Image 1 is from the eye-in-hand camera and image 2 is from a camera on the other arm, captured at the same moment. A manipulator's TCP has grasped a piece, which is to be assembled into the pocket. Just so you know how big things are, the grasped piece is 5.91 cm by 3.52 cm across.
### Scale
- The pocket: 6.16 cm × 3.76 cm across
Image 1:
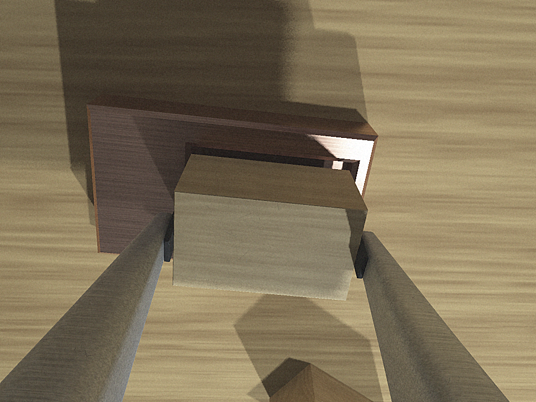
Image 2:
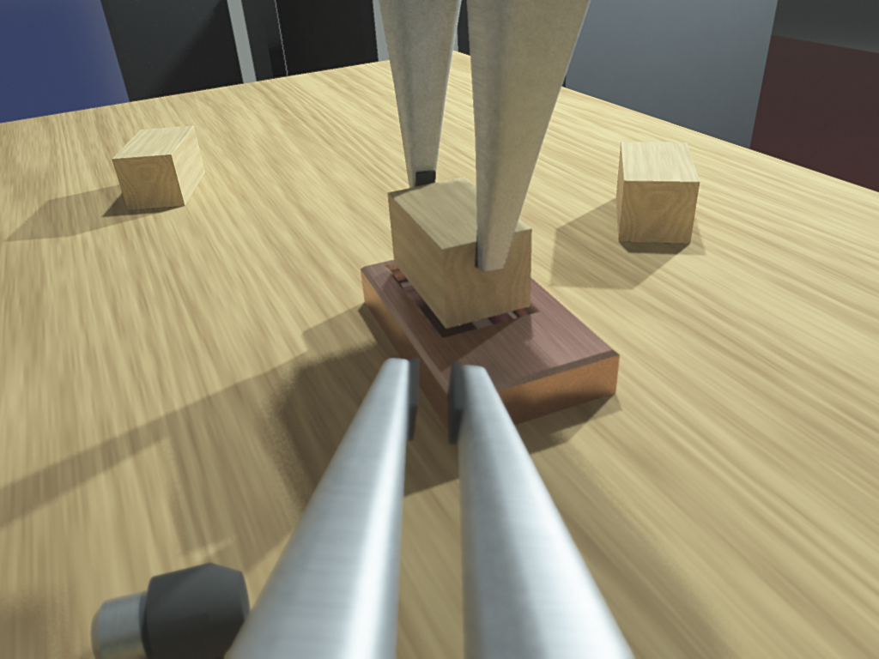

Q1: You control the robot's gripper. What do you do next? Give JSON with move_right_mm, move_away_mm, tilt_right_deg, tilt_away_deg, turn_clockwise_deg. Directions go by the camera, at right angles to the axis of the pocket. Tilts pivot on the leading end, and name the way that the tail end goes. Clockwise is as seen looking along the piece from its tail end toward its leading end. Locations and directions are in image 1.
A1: {"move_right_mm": 0.7, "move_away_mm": -0.3, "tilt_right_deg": 0, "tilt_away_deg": 0, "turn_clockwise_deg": 0}

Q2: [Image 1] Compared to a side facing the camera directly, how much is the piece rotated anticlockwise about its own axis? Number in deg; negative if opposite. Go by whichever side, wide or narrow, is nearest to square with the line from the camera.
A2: -6
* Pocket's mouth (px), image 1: (267, 201)
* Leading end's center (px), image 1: (265, 204)
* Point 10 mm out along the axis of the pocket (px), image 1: (267, 213)
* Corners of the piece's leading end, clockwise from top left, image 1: (191, 153), (349, 170), (332, 249), (188, 235)
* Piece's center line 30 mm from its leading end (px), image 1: (265, 245)
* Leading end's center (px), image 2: (457, 283)
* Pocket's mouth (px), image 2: (456, 287)
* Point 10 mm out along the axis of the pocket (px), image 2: (455, 265)
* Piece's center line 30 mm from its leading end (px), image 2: (455, 215)
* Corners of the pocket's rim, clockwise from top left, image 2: (389, 266), (467, 248), (533, 310), (443, 334)
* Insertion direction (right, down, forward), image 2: [0.06, 0.84, 0.54]
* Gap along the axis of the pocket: 0.2 cm
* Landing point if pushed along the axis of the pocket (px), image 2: (458, 287)
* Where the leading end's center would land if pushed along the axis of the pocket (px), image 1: (265, 201)
